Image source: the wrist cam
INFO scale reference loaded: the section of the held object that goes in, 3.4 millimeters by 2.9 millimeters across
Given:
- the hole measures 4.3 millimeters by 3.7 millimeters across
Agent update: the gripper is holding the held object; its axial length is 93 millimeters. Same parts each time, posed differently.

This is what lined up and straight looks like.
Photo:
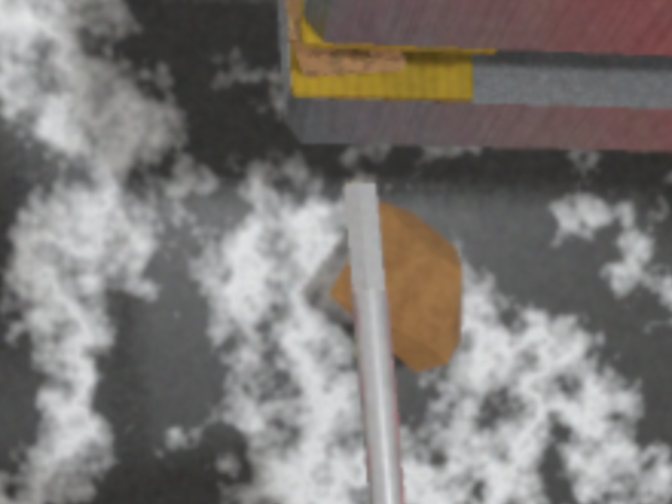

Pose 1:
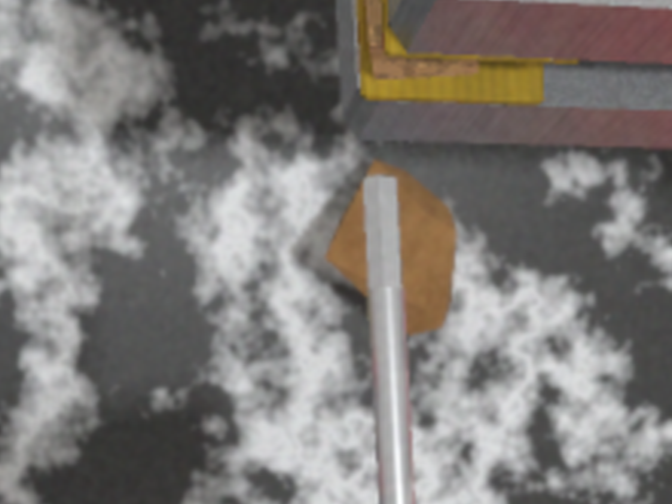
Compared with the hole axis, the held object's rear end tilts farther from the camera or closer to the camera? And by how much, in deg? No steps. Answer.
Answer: 1° farther

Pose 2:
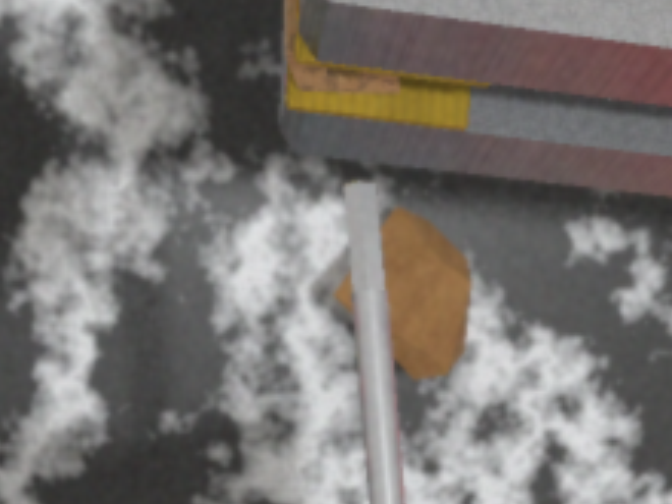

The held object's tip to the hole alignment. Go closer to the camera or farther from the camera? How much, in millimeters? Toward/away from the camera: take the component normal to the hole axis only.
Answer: 0.7 mm closer

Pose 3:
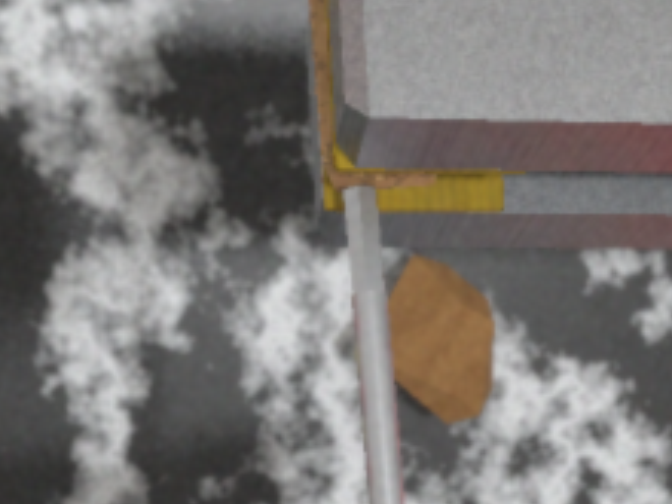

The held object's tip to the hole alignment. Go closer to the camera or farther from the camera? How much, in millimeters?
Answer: 0.9 mm closer

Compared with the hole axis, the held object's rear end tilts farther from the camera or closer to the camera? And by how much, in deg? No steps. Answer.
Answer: 2° closer

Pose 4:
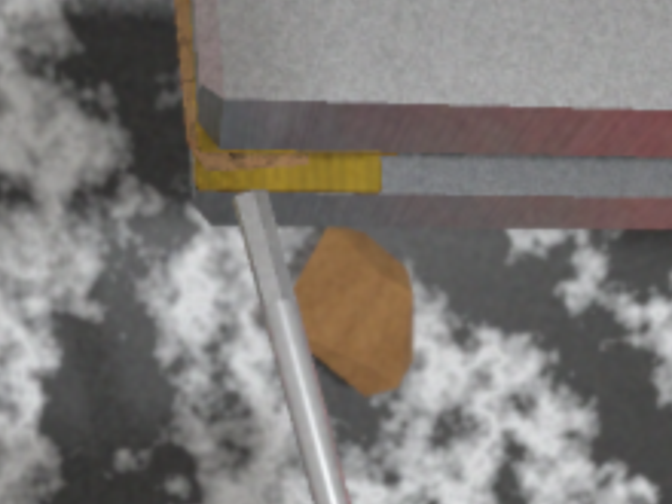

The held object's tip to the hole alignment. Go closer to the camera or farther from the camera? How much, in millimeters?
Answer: 1.8 mm farther

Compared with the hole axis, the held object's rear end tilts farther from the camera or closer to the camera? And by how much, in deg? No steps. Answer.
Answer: 3° farther

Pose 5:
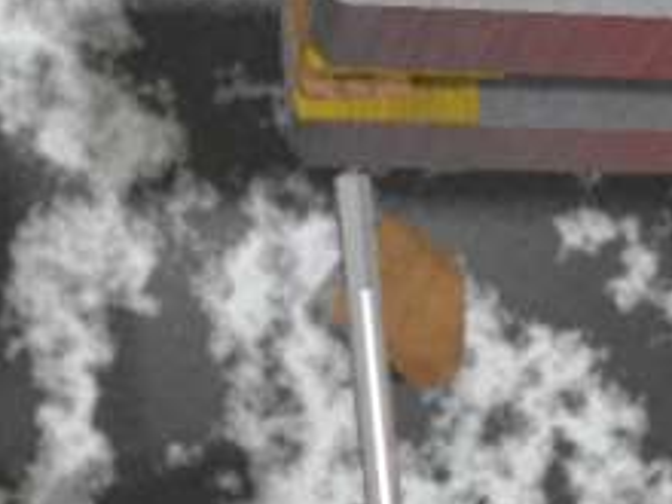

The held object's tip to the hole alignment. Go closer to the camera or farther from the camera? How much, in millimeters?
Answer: 3.6 mm farther

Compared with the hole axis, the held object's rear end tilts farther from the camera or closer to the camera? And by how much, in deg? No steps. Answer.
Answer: 8° farther

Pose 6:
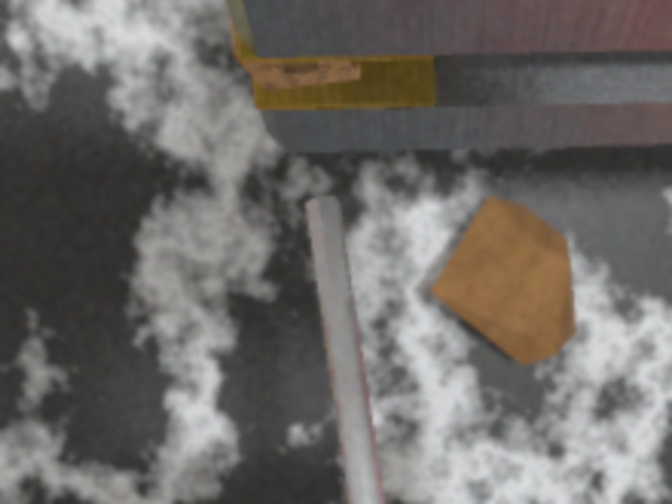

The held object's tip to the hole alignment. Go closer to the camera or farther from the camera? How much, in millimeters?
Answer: 2.9 mm closer

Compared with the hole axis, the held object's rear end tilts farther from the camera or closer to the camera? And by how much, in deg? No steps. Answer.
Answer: 6° closer

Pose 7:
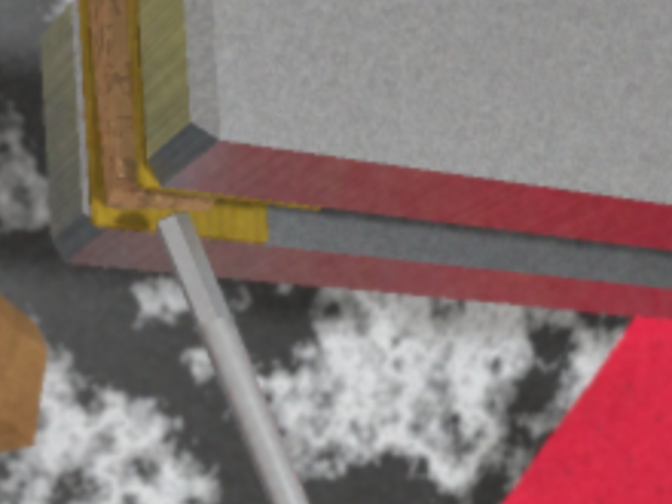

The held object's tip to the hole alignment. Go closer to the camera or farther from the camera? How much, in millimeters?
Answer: 2.1 mm farther

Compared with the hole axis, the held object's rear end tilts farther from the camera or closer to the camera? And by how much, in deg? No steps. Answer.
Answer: 0°
